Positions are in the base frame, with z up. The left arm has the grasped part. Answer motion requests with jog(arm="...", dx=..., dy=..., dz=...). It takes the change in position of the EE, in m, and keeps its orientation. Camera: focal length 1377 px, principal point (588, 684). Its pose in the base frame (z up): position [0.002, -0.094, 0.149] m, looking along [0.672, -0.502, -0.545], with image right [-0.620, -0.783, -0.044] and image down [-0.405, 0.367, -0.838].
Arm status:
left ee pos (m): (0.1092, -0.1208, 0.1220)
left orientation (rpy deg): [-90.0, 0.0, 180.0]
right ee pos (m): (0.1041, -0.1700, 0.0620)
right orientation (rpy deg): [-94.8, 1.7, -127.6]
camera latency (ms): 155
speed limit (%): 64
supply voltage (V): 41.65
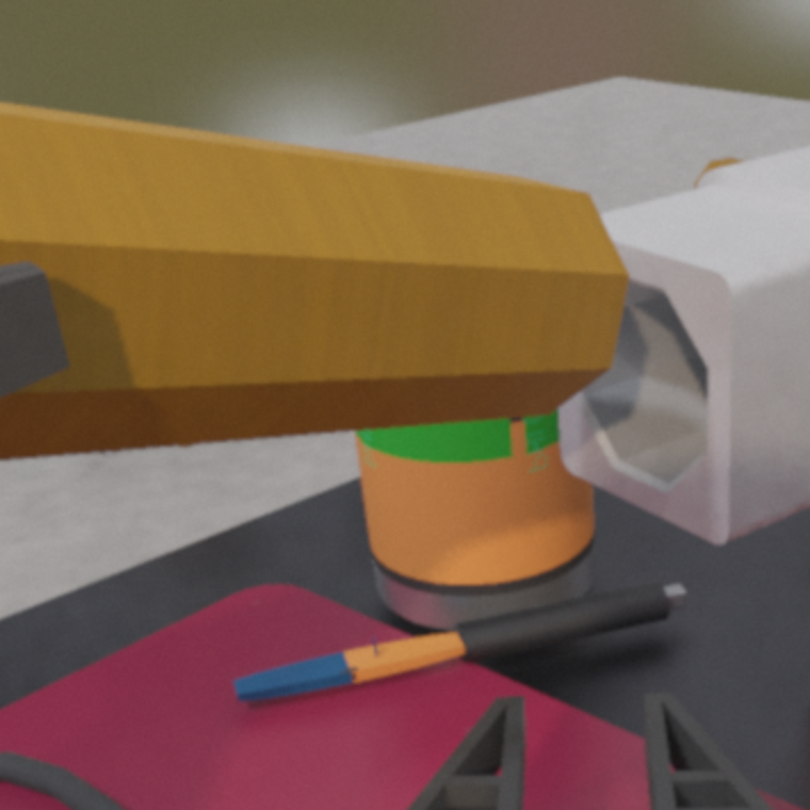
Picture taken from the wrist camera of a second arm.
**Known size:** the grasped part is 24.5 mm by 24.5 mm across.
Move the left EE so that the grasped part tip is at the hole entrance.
jog(arm="left", dx=0.0047, dy=-0.0187, dz=-0.0166)
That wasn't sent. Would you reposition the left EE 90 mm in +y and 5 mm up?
jog(arm="left", dx=0.0000, dy=0.0900, dz=0.0050)
